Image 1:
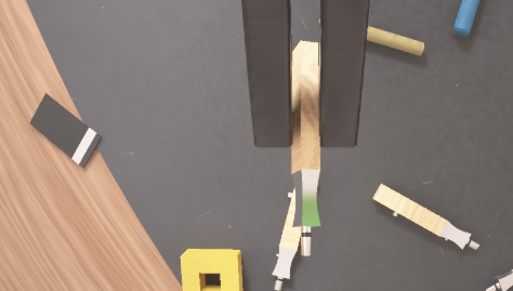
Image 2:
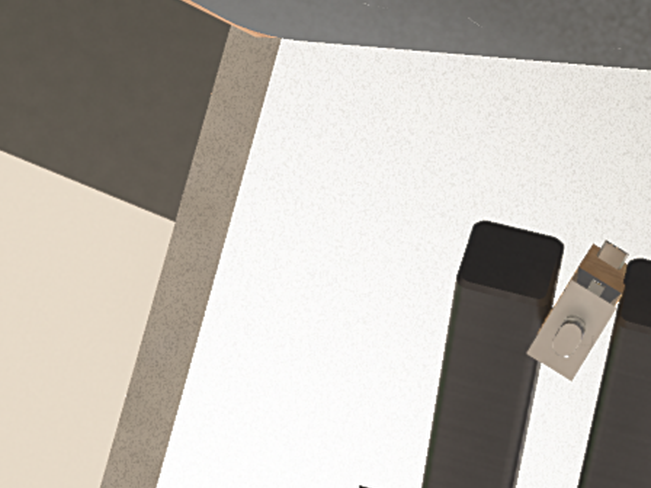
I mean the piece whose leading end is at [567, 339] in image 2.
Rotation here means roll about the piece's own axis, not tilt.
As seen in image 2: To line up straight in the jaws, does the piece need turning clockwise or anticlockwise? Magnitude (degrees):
anticlockwise, 18 degrees

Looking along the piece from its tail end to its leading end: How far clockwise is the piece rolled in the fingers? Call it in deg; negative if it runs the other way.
-18
